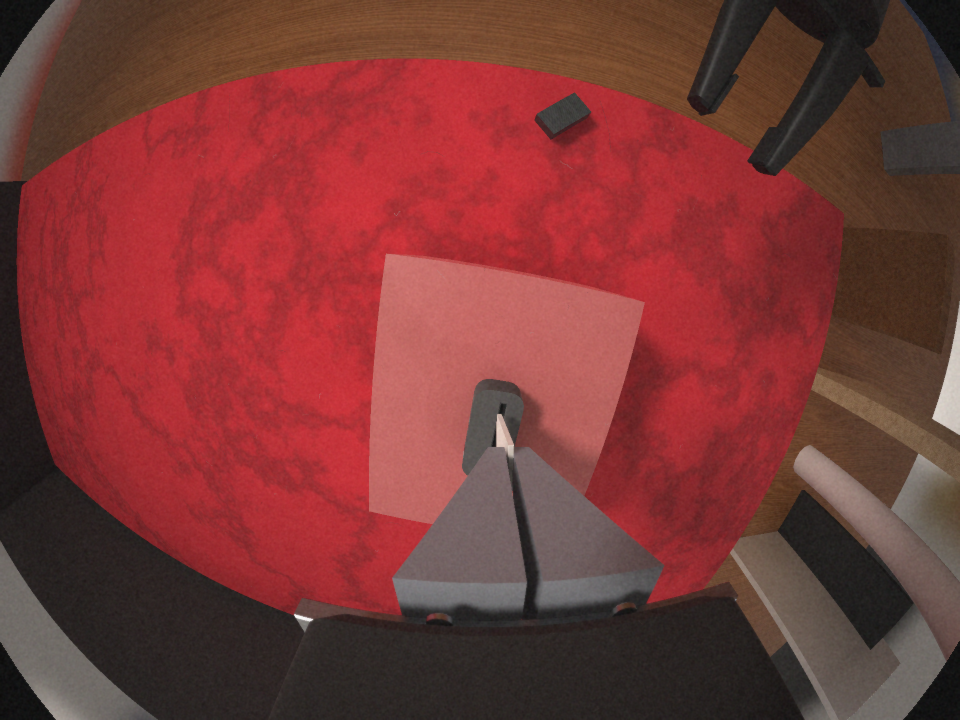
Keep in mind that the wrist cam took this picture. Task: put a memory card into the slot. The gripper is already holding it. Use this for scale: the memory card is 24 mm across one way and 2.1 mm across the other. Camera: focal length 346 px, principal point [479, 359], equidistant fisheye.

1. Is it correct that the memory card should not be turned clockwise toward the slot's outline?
No

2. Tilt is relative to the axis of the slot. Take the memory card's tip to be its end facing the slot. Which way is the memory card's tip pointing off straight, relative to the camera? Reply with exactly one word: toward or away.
away

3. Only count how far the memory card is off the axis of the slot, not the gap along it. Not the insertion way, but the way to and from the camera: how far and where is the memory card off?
1.7 mm too far from the camera

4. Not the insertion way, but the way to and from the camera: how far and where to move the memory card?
1.7 mm closer to the camera

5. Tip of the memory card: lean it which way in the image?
Right
